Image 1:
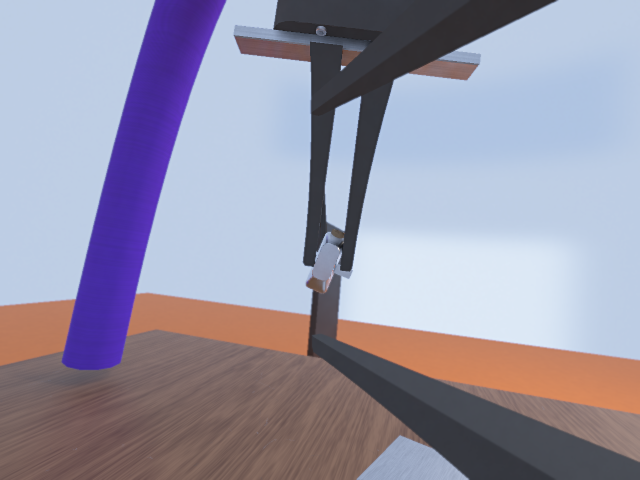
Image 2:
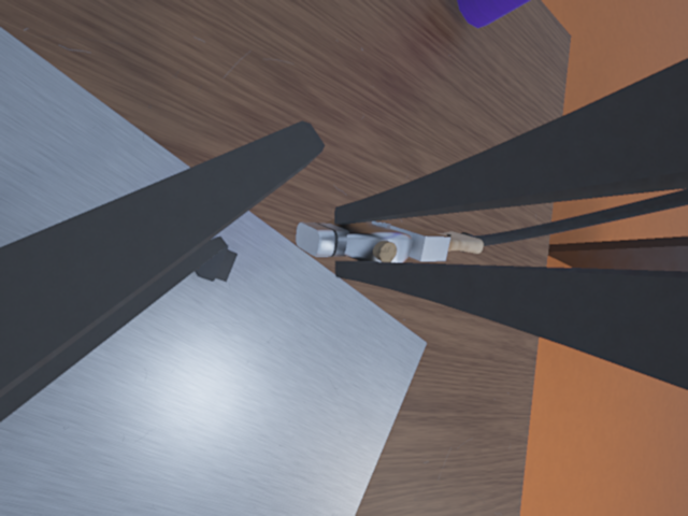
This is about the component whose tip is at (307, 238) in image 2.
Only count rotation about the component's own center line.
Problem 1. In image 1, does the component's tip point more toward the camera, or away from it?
Toward

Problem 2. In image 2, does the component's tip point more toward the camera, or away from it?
Toward

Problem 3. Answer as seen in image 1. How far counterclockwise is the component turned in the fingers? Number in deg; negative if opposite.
-15
